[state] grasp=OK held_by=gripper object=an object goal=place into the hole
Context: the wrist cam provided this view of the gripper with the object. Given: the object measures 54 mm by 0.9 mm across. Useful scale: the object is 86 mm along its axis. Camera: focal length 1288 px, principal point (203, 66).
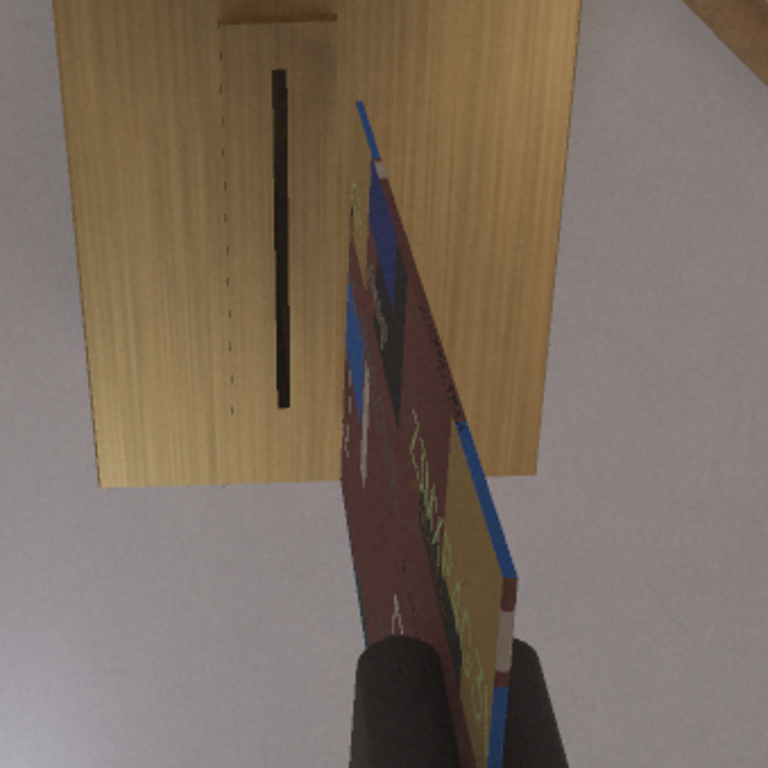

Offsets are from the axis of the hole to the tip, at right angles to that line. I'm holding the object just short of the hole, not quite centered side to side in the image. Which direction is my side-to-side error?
Rightward.
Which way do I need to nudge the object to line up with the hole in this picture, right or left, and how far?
Left, 8.2 mm
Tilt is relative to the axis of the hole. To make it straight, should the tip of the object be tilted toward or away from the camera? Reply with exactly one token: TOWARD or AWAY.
TOWARD
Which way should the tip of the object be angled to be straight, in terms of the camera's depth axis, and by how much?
Toward the camera, 8°
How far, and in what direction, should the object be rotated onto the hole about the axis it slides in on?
2 degrees counterclockwise
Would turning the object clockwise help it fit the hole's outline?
No.
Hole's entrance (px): (281, 250)
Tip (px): (350, 298)
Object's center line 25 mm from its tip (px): (372, 406)
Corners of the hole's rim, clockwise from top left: (271, 72), (286, 72), (290, 405), (277, 406)
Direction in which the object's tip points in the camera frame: [0.01, -0.30, 0.95]
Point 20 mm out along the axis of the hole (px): (290, 342)
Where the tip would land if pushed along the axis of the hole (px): (341, 248)
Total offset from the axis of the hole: 8.2 mm
